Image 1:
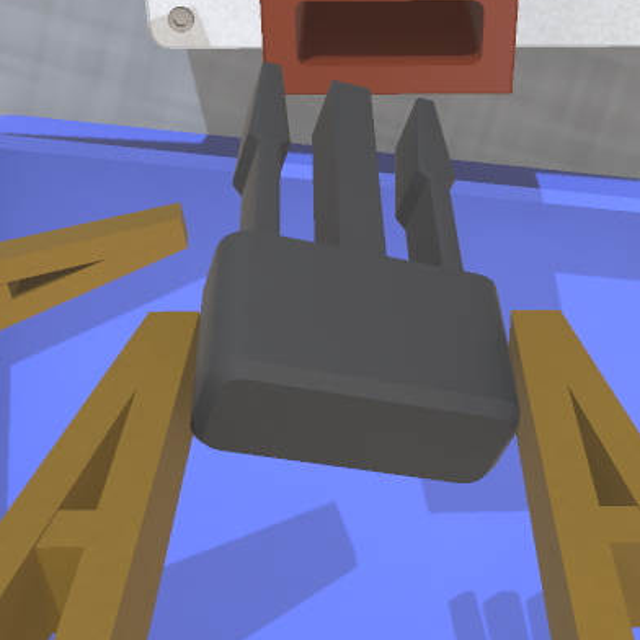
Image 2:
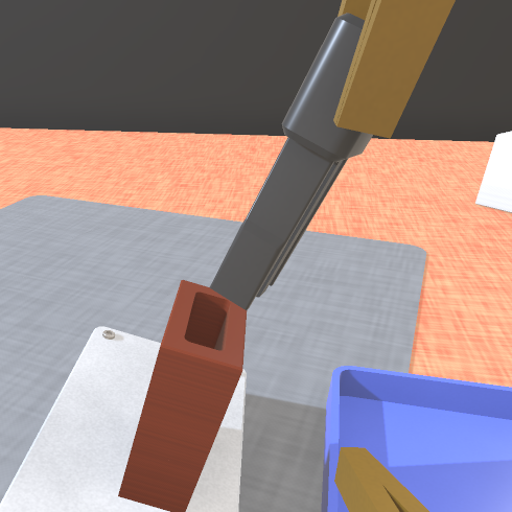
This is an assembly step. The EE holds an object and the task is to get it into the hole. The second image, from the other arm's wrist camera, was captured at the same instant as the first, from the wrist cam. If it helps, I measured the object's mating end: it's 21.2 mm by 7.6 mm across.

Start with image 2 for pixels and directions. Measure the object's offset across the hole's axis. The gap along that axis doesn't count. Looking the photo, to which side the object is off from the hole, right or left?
Right

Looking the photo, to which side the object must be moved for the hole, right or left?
Left

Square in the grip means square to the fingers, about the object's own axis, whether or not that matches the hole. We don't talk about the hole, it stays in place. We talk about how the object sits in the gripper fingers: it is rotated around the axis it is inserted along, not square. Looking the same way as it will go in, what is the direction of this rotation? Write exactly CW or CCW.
CW

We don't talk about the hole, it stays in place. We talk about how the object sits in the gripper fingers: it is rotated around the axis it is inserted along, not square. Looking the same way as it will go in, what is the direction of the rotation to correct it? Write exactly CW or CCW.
CCW

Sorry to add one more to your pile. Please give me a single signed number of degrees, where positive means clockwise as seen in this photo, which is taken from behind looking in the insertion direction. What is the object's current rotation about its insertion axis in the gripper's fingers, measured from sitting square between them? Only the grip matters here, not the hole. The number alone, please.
18

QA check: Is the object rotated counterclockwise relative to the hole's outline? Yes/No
No

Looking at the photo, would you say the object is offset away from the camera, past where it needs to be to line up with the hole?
No

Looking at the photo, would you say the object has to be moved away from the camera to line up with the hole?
Yes

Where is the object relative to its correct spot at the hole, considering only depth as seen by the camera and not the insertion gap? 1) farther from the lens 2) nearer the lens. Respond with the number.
2

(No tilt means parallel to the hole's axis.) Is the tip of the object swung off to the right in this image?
No.

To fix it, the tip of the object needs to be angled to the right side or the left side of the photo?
It needs to be angled to the right side.

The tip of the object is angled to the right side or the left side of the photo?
It is angled to the left side.

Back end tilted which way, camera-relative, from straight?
Away from the camera.
